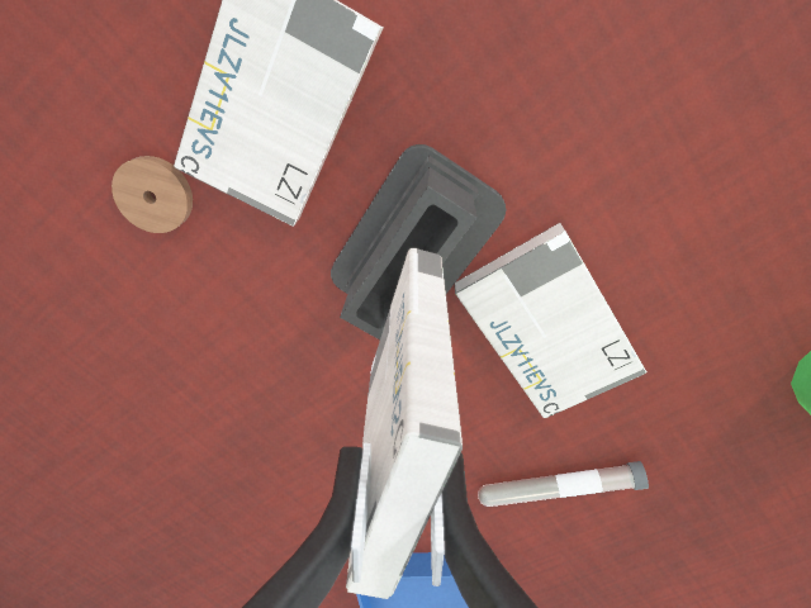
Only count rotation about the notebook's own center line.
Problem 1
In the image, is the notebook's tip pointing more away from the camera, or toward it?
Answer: Away
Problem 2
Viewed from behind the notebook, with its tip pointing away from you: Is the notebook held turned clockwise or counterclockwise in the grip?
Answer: Clockwise
